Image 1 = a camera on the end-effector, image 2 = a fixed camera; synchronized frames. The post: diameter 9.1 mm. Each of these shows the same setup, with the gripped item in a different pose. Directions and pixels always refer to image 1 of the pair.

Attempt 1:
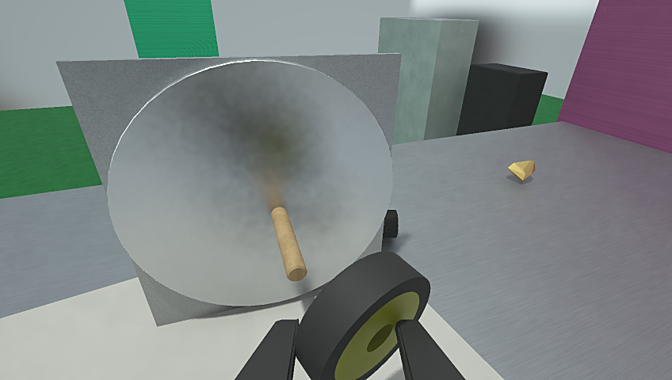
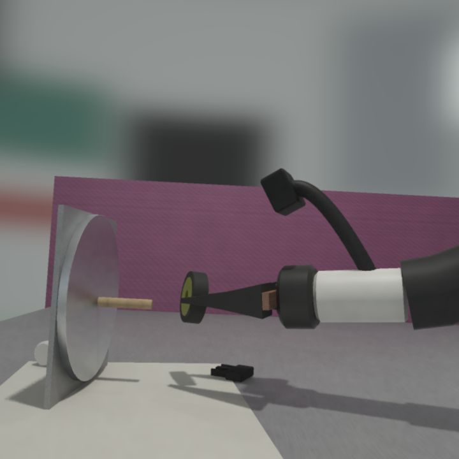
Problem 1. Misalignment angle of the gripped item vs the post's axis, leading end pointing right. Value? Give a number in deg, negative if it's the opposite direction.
-18
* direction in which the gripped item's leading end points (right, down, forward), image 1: [-0.61, -0.47, 0.63]

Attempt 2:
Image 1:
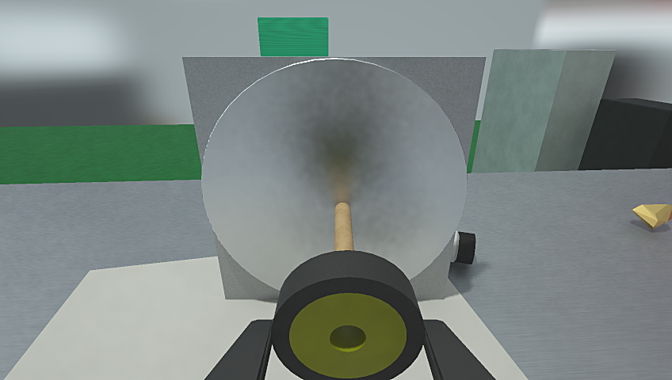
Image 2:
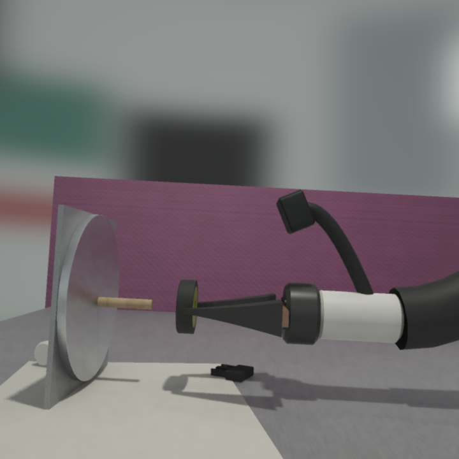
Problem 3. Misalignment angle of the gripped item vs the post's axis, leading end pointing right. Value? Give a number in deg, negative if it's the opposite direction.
0
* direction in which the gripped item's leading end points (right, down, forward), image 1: [0.00, -0.41, 0.91]

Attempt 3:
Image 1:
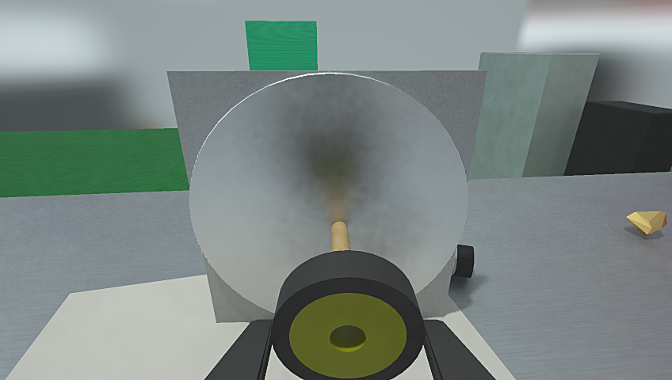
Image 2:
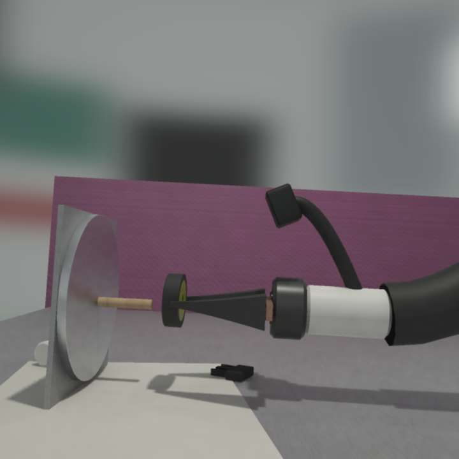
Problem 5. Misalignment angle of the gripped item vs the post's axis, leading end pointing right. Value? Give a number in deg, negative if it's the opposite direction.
2
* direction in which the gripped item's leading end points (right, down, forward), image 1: [0.00, -0.41, 0.91]

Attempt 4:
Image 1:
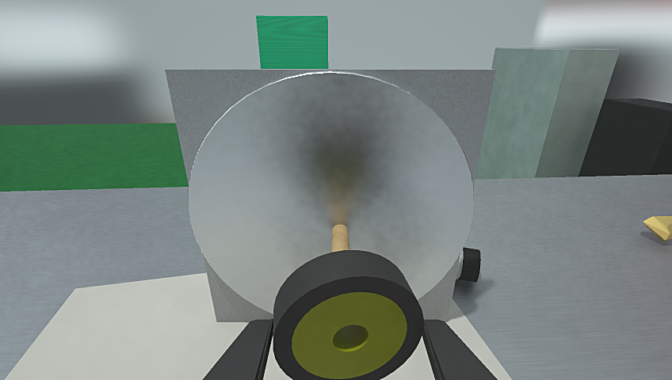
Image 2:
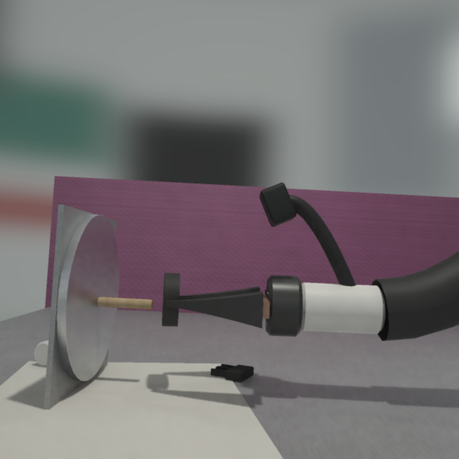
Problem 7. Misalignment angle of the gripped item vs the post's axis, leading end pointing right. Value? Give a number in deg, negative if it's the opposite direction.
-9
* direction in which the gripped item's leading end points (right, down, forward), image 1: [-0.16, -0.40, 0.90]
